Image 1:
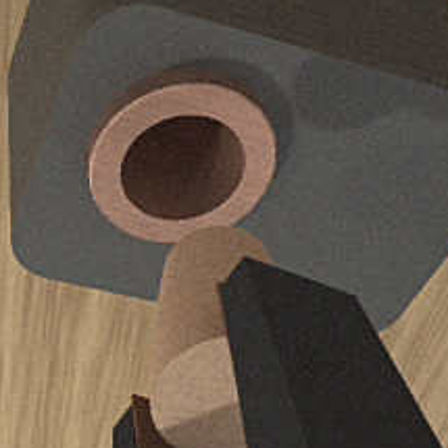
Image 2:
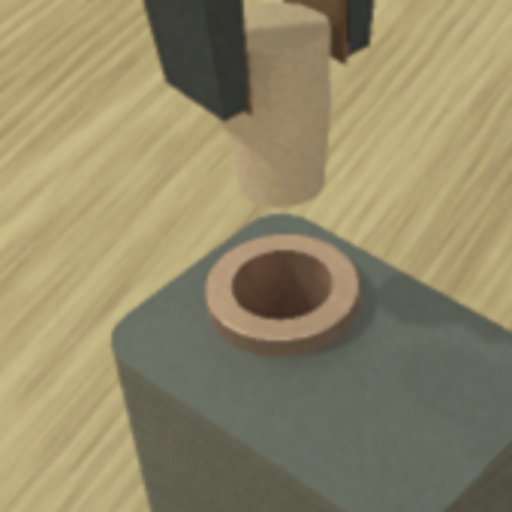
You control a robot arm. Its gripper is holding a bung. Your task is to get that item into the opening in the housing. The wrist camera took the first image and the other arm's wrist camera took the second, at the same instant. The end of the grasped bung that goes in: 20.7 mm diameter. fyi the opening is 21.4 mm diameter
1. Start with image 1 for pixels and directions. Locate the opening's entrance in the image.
(182, 170)

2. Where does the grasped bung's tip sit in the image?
(216, 271)

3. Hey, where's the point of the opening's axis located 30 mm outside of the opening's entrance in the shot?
(207, 286)

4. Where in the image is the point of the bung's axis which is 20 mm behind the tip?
(227, 350)

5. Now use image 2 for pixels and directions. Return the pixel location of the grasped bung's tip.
(282, 185)

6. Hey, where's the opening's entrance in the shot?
(282, 284)

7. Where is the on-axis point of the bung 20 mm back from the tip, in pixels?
(273, 88)

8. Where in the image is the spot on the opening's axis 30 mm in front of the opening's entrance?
(272, 168)

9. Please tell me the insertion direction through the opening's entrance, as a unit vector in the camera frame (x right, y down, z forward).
[0.01, 0.64, 0.77]

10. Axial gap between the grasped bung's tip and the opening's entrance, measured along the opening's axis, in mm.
27 mm

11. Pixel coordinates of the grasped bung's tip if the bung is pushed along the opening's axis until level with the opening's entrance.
(290, 287)

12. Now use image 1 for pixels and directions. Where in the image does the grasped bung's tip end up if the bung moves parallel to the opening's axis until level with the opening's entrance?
(193, 170)

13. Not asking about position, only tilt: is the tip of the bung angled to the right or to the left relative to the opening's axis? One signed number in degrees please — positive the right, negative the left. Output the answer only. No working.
3

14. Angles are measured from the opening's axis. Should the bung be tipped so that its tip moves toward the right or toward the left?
Its tip should move toward the left.

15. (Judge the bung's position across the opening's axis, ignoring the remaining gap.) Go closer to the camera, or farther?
Closer.

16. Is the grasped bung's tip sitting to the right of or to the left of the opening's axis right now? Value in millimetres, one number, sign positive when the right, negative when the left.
2

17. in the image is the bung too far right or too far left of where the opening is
too far right

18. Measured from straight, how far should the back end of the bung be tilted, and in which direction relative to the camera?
9°, away from the camera

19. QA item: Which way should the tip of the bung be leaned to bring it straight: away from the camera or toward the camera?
The tip should be leaned 9° toward the camera.

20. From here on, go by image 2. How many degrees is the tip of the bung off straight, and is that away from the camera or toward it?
9°, toward the camera

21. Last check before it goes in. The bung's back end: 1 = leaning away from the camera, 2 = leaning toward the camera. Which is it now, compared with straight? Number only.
1
